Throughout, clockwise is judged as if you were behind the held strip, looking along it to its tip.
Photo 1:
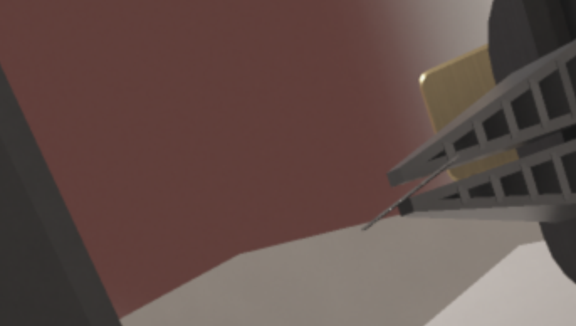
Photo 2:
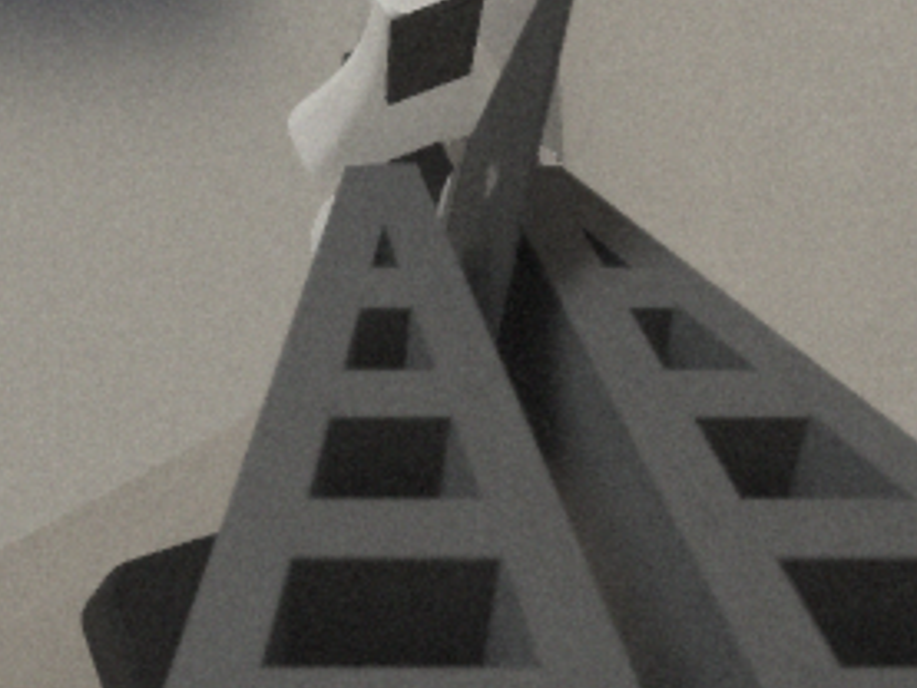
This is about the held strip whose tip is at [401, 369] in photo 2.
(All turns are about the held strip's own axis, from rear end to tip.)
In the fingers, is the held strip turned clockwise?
Yes
